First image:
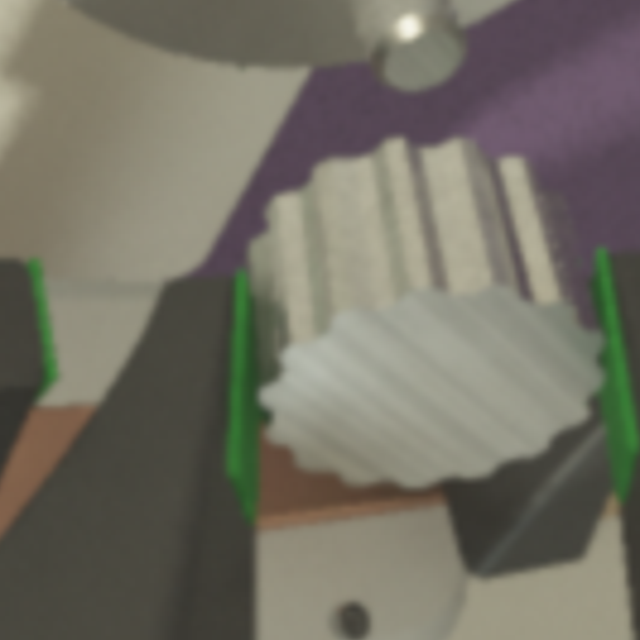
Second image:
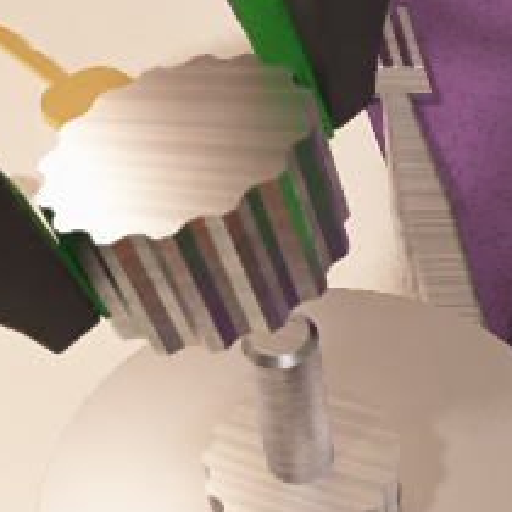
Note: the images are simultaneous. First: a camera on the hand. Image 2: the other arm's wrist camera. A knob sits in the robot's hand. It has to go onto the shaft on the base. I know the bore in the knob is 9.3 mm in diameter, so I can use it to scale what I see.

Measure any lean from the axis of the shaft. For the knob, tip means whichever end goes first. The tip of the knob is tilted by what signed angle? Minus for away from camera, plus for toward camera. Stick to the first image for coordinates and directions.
-6°
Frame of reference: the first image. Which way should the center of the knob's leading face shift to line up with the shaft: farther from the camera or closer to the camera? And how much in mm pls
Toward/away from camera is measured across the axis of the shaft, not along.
closer, 1.3 mm
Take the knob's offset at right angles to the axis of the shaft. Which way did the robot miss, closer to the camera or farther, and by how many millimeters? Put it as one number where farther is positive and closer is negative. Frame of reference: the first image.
+1.3 mm
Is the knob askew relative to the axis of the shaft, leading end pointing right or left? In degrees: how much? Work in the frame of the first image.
right, 6°
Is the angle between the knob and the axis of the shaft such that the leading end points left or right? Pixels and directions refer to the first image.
right
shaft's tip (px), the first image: (422, 61)
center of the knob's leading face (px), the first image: (410, 255)
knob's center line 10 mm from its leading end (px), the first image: (428, 353)
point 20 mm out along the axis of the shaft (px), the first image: (490, 233)
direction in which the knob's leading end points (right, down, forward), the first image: [-0.16, -0.78, 0.60]
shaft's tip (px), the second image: (278, 332)
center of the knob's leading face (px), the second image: (219, 250)
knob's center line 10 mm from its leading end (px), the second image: (185, 173)
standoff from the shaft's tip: 18.5 mm
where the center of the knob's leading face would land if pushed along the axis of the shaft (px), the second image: (246, 373)
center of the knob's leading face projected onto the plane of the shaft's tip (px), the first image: (356, 96)
